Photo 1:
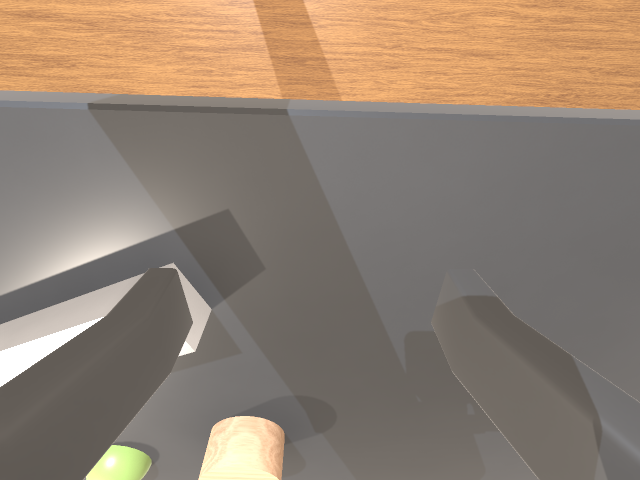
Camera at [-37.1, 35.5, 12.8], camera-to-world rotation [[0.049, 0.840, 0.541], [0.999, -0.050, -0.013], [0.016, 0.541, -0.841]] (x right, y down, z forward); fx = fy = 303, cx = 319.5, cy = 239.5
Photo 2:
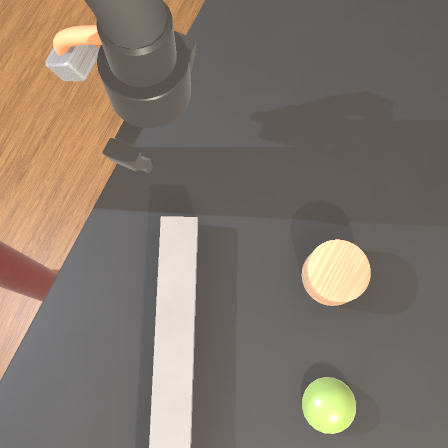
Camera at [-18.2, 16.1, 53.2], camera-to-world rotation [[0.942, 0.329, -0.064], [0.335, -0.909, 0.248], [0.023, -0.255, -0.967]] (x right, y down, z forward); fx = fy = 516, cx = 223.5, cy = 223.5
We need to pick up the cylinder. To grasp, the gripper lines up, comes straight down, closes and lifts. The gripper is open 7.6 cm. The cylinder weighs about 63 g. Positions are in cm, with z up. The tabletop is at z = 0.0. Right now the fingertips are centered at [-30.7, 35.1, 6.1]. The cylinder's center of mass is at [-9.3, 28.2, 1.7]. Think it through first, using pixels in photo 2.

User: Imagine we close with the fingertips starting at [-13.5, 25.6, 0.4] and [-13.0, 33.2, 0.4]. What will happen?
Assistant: Open fingertips: [286, 286] and [312, 220]
Their height above the table: 0.4 cm
Way in: clear.
The fingers overlap it by 3.0 cm from their tips.
They only catch its edge, so the first finger pushes it aside.
Answer: A finger catches its edge, and pushes it aside.
